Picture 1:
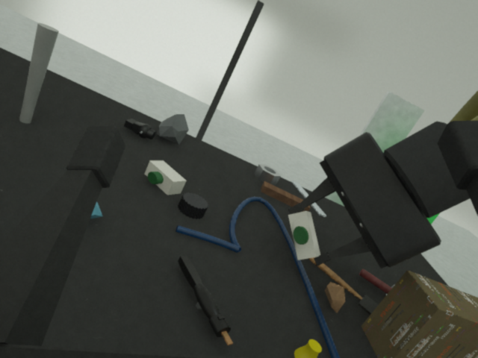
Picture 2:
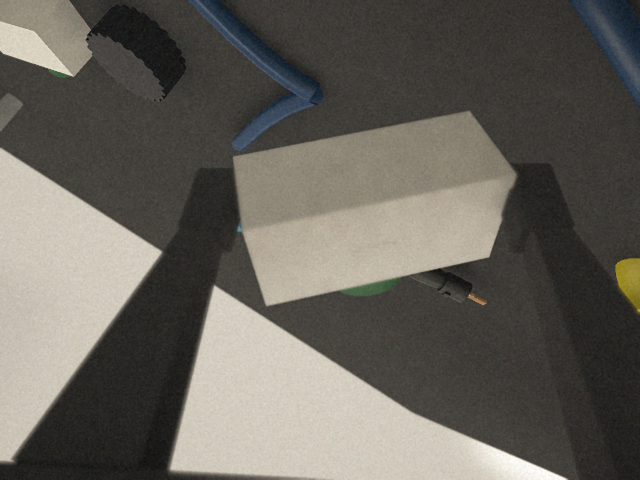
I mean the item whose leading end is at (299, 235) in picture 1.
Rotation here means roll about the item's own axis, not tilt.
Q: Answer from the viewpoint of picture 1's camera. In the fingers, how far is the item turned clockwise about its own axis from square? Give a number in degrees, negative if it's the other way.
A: +15.6
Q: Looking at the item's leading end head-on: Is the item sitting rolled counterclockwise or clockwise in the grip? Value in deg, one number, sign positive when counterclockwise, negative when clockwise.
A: -15.6
